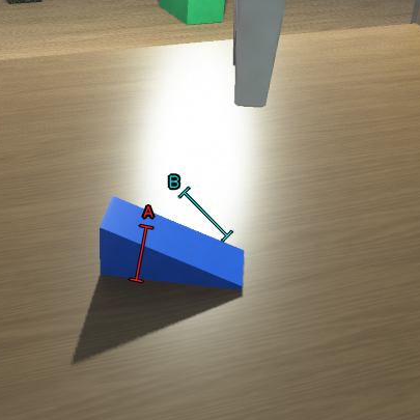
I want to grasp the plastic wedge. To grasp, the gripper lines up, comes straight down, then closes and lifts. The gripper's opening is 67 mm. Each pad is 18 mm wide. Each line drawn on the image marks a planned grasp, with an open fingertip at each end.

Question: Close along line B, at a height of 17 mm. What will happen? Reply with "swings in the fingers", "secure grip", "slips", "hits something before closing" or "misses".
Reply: misses
